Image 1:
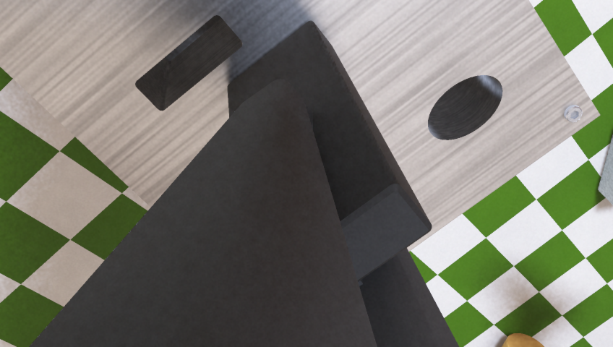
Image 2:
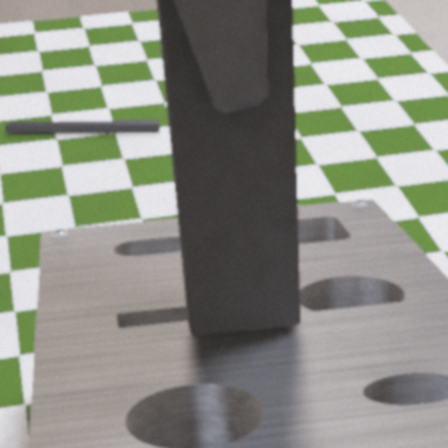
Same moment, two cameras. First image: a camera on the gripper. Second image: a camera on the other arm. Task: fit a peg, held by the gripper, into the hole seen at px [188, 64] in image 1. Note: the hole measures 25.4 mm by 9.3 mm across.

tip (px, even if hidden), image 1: [279, 67]
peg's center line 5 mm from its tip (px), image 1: [281, 73]
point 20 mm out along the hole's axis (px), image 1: [186, 93]
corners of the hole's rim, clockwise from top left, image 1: [133, 83], [217, 13], [244, 44], [161, 112]
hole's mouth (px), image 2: [170, 315]
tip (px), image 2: [243, 324]
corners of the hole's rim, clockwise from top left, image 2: [116, 313], [220, 302], [226, 316], [117, 328]
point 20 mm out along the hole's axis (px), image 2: [161, 230]
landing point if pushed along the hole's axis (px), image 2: [244, 329]
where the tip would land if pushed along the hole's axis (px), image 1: [279, 65]
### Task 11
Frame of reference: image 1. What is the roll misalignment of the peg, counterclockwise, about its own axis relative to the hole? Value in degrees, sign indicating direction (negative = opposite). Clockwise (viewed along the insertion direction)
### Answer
-1
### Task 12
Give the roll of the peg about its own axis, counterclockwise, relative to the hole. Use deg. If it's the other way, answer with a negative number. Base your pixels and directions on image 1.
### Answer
-1
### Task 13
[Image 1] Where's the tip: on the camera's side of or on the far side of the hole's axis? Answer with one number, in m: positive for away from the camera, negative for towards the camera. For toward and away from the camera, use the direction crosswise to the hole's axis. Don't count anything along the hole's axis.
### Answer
0.0025
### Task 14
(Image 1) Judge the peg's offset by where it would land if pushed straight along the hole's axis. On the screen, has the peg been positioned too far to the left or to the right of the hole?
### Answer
It has been positioned too far to the right.
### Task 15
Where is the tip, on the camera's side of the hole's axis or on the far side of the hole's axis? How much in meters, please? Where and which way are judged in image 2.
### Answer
camera's side, 0.0121 m
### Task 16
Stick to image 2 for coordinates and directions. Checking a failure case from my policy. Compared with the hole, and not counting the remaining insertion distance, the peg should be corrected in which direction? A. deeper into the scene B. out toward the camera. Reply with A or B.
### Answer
A
